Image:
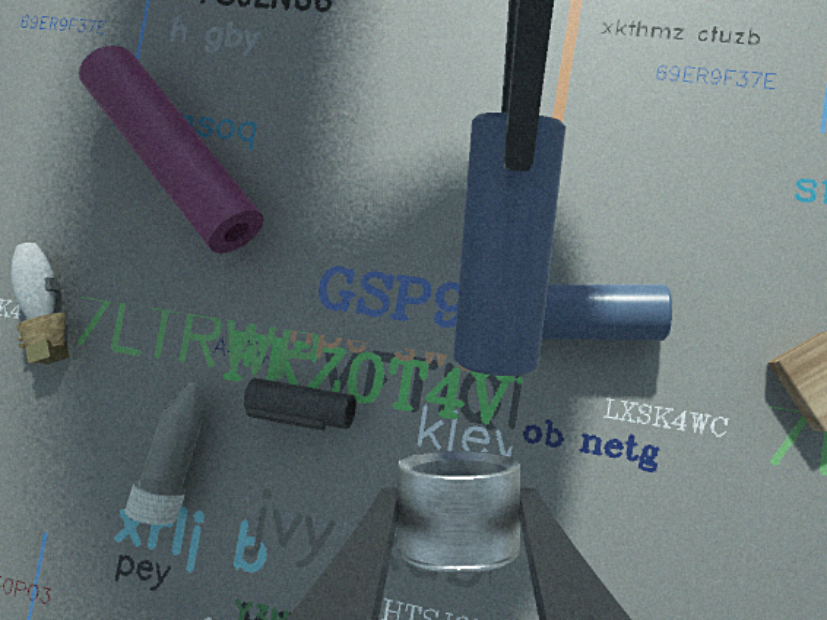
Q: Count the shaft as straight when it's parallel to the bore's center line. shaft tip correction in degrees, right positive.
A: 5

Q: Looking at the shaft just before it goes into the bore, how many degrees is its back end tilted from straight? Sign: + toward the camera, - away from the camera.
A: +13°

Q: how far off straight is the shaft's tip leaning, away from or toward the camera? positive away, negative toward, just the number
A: +13°

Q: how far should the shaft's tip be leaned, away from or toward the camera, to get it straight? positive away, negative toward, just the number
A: -13°

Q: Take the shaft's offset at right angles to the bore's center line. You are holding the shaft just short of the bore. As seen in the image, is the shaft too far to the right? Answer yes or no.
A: Yes

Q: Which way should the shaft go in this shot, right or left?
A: It should go left.

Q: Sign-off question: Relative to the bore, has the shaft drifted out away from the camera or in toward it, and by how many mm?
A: Out away from the camera, 3.0 mm

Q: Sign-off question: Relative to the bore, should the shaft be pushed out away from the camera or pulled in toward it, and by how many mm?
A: In toward the camera, 3.0 mm

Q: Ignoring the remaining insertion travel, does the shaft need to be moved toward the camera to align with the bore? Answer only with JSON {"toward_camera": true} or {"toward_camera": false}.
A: {"toward_camera": true}
